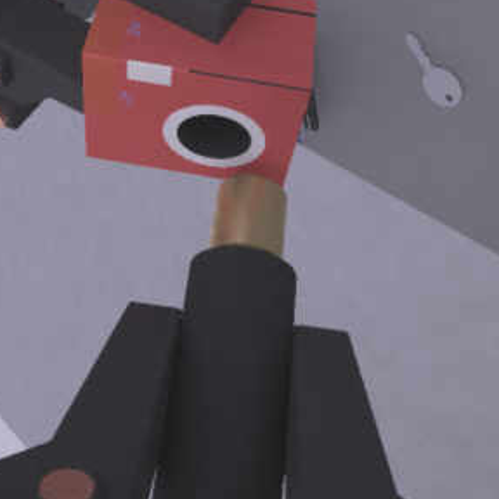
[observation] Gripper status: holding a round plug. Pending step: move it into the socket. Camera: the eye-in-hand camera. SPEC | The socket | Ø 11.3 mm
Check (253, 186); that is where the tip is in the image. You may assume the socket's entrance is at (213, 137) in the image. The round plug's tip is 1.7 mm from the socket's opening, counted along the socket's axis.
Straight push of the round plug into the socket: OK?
No. Shift the round plug 6.8 mm to the left and 9.0 mm nearer to the camera. Then push it straight in.
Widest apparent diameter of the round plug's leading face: 49 px
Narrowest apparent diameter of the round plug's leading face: 26 px
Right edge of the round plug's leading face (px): (277, 189)
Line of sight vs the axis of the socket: 55°
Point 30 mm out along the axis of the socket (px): (181, 340)
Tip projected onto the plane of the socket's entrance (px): (254, 176)
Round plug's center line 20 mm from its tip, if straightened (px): (238, 313)
